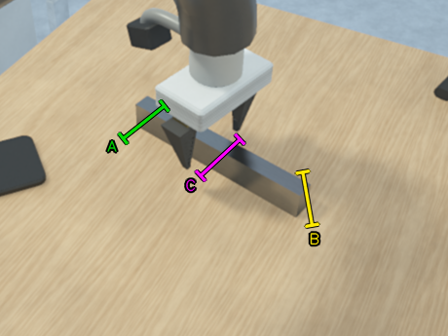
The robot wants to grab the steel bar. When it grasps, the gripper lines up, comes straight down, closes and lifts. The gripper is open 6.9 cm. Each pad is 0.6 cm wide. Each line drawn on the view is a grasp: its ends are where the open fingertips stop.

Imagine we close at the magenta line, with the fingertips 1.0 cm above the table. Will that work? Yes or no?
Yes
